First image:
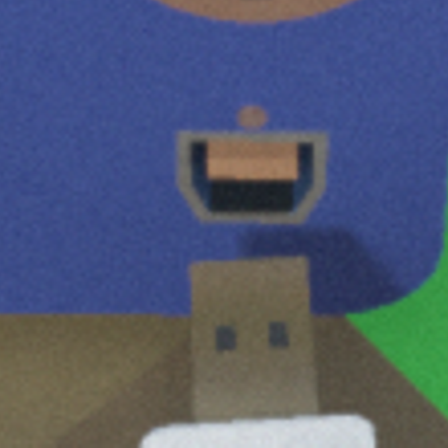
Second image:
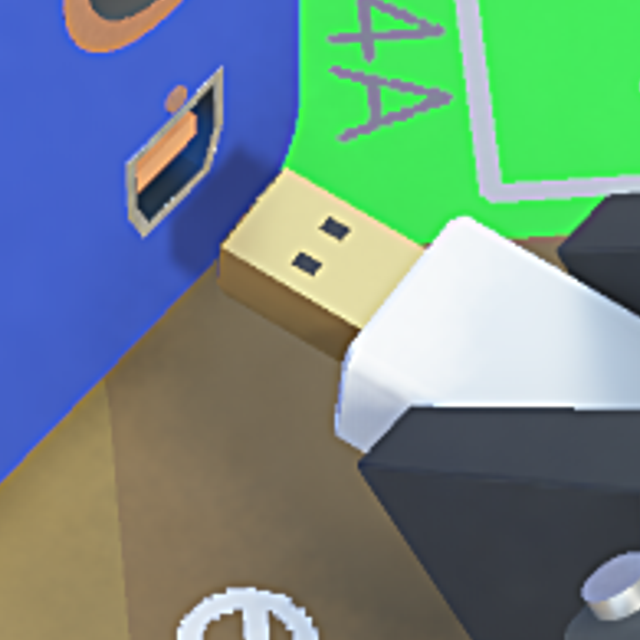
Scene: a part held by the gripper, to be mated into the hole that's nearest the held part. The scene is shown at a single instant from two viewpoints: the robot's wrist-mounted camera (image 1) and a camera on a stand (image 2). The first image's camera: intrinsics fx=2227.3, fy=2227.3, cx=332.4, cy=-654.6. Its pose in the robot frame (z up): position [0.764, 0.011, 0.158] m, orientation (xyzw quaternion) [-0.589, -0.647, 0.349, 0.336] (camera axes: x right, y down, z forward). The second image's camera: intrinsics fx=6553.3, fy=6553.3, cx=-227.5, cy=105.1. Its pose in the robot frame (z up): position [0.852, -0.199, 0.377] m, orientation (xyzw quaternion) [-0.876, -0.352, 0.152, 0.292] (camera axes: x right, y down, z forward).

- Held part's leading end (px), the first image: (247, 285)
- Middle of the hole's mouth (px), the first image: (251, 177)
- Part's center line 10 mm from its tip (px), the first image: (255, 427)
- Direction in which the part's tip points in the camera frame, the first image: [-0.08, -0.61, 0.79]
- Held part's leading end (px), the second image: (246, 235)
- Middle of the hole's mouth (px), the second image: (175, 159)
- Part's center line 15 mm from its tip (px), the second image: (431, 344)
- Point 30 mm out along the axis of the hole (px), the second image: (532, 376)
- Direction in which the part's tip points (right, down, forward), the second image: [-0.81, -0.48, 0.33]
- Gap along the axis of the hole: 6 mm
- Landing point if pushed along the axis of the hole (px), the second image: (175, 191)
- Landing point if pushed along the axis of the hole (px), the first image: (250, 209)
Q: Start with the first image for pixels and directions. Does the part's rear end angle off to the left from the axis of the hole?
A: No
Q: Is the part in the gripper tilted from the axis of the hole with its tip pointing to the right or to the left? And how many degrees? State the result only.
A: 4 deg left
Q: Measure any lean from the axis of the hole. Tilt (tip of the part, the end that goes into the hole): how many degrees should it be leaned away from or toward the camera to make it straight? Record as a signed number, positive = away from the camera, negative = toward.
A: 5°
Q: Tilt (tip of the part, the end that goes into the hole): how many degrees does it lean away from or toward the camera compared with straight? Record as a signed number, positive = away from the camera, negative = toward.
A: -5°
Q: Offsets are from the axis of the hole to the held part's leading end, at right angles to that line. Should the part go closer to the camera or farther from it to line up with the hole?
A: Closer
